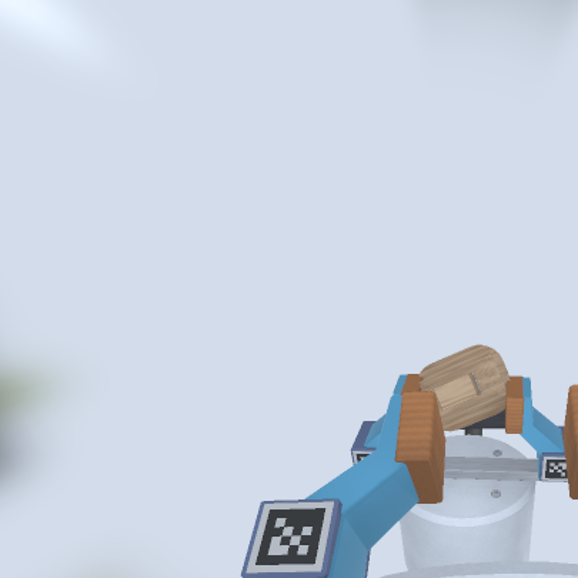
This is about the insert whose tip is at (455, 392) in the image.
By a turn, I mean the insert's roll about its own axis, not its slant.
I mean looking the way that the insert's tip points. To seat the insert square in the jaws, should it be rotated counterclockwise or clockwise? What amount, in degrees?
Counterclockwise, 24°
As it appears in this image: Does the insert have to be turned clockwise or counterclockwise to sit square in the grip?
Clockwise
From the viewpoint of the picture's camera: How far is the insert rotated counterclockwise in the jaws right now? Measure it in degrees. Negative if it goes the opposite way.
+24
